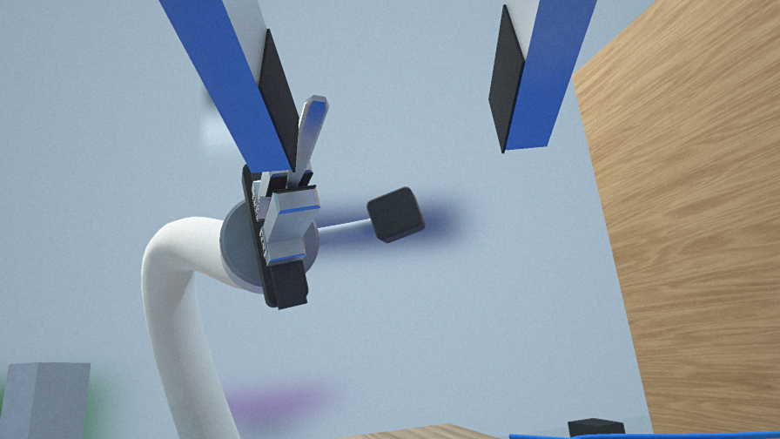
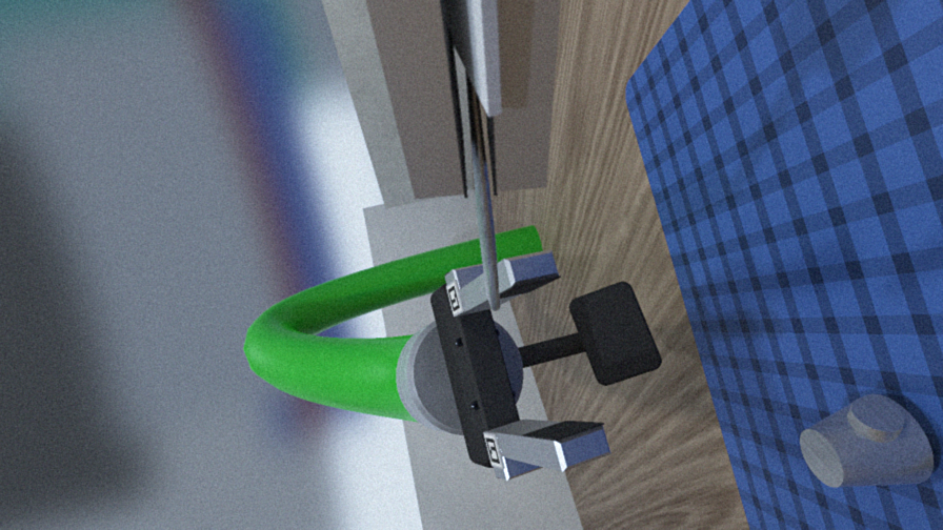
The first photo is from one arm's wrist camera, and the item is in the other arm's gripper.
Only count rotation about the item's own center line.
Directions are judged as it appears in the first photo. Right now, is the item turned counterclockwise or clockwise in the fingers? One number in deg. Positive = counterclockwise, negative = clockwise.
-15
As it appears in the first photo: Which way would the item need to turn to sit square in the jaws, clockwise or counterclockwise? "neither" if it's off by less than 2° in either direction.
counterclockwise
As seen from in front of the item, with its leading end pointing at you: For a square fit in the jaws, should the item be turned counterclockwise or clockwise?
counterclockwise
